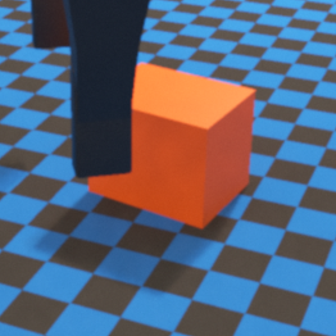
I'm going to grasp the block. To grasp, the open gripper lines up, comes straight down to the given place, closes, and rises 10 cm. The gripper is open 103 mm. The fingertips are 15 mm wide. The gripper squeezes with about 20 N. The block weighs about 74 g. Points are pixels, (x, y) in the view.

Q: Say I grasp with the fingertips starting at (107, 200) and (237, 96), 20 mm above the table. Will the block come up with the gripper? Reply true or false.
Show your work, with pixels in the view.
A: Way in: clear.
The fingers overlap it by 21 mm from their tips.
Width at the pads: 39 mm
Once gripped, the pads press on it head-on.
Weight: about 74 g
Center of mass: (170, 141), 4 mm horizontally from the middle of where it's gripped
The pads can hold that.
Answer: true
